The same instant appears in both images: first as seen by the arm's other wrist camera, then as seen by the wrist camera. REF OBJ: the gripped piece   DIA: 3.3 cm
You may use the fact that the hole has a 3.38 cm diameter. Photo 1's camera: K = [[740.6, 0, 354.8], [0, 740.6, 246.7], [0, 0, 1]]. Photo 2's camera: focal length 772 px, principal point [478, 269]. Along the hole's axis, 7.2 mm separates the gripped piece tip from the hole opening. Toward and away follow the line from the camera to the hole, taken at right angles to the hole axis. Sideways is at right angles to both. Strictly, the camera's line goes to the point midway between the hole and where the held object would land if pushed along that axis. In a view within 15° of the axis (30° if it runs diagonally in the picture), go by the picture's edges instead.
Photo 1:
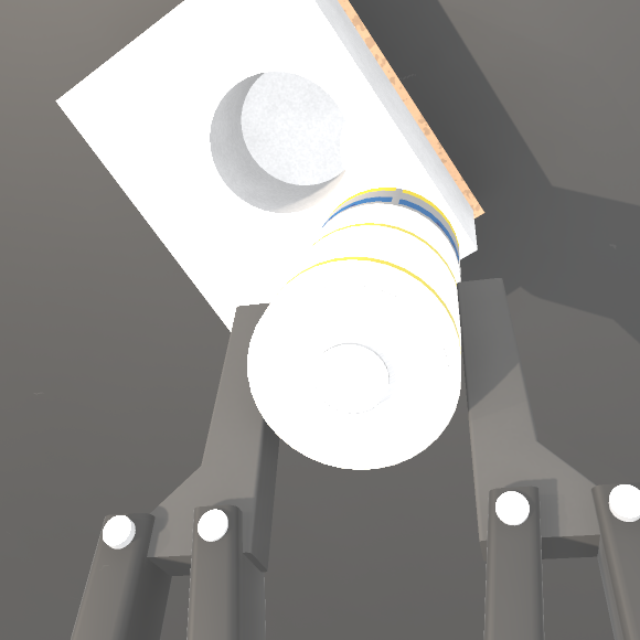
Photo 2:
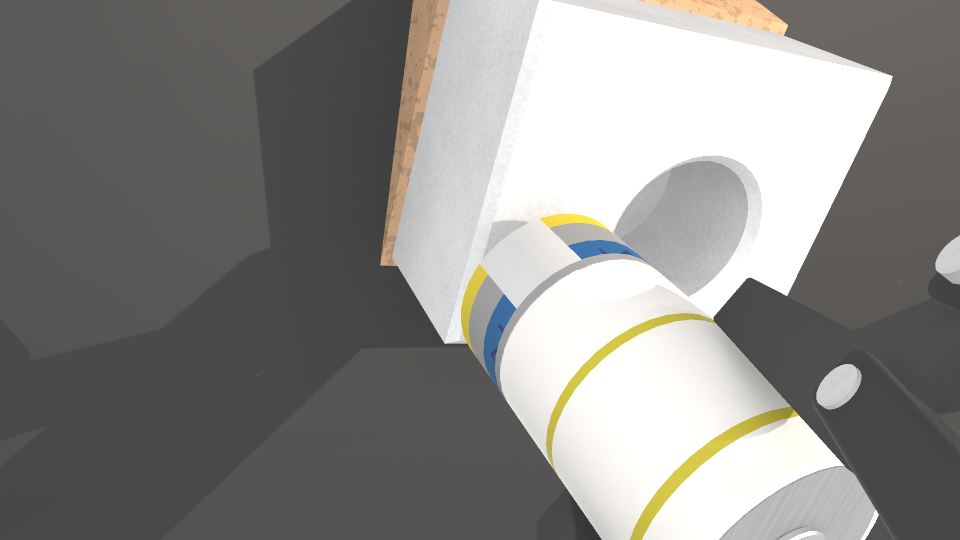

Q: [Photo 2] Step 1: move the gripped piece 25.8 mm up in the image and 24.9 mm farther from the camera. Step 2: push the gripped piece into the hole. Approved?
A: Yes. It's already straight, so go ahead.
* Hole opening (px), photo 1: [277, 146]
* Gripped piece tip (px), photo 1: [388, 257]
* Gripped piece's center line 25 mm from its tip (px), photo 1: [376, 294]
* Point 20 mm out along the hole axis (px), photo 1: [256, 164]
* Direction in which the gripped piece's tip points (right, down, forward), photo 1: [0.13, -0.29, 0.95]
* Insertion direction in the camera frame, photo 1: [0.12, -0.32, 0.94]
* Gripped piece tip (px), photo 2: [543, 294]
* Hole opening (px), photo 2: [685, 241]
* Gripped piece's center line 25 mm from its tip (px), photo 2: [619, 378]
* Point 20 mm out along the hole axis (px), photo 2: [749, 292]
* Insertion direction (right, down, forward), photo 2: [-0.38, -0.49, 0.78]
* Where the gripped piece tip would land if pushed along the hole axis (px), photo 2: [526, 274]
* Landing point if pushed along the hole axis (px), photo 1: [390, 247]
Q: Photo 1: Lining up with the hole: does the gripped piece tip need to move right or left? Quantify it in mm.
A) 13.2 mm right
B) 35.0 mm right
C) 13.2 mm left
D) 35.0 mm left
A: D
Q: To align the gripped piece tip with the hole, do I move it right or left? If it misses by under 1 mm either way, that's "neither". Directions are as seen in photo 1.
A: Left
